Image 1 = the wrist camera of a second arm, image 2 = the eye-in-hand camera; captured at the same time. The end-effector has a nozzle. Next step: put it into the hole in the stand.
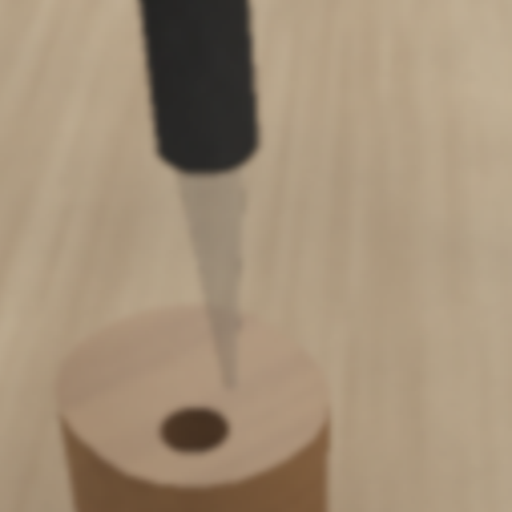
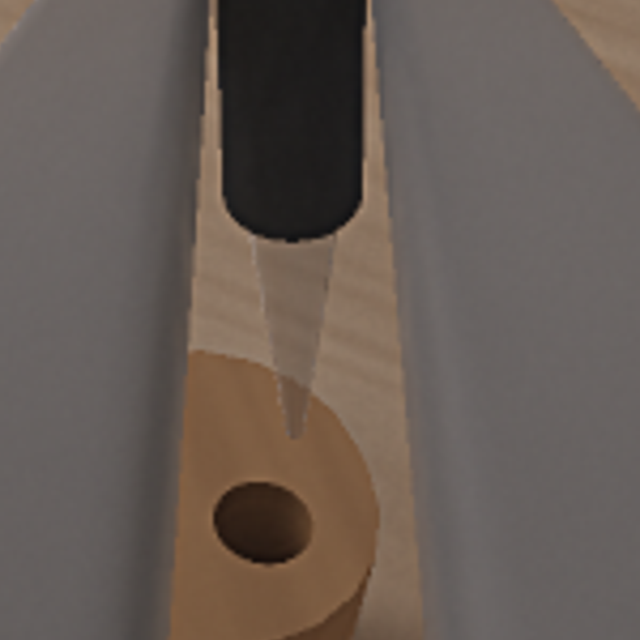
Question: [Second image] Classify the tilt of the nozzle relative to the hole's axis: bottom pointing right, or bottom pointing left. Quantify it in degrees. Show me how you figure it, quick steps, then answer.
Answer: Bottom at (295, 432)
30 mm back along its center line: (291, 107)
If it were straight, that would be at (370, 110)
The difference has a component of 77.6 px left
At about 16.63 px/mm, that's 77.6 / 16.63 = 4.7 mm
Its tail end leans asin(4.7 / 30) = 9° that way, so its bottom points right
Final answer: right, 9 degrees
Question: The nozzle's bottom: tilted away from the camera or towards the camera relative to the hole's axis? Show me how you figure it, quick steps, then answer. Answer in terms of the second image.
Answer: If it were straight, the nozzle would be seen about 41° from end-on
It's seen about 40° from end-on
Its tail end leans 41 - 40 = 1° towards the camera, so its bottom points away from the camera
Final answer: away
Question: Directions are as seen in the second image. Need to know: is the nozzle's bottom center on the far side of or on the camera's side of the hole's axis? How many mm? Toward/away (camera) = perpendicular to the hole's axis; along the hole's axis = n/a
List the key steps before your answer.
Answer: The second image: bottom at (295, 432), hole at (263, 522)
The first image: bottom at (230, 385), hole at (194, 429)
Let g be the gap along the axis, d the offset away from the second image's camera, and s the offset to the right in the second image
s ≈ 0.7 mm
In the second image it looks 6.3 mm out along the axis: 0.62 g + 0.78 d = 6.3
In the first image it looks 3.7 mm across the axis (right is positive): 1.0 d + 0.06 s = 3.7
Solving: g = 5.6 mm, d = 3.7 mm
Final answer: far side, 3.7 mm
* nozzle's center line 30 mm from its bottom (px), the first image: (200, 62)
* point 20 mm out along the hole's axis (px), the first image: (182, 254)
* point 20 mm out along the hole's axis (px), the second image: (308, 325)
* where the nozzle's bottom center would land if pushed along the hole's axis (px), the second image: (282, 484)
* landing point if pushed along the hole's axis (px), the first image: (232, 430)
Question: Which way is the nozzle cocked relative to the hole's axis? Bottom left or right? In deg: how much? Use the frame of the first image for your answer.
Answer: right, 2 degrees
